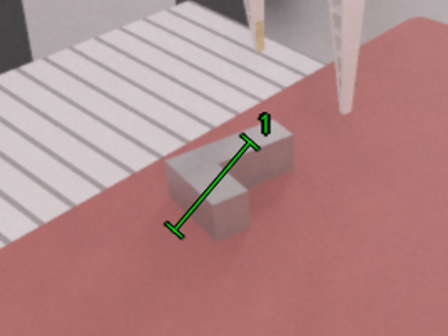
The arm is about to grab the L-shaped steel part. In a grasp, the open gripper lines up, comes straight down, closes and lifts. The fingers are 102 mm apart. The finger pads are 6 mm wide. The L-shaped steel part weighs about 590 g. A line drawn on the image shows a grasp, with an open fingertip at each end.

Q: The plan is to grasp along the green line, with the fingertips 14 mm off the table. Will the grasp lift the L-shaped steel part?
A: No
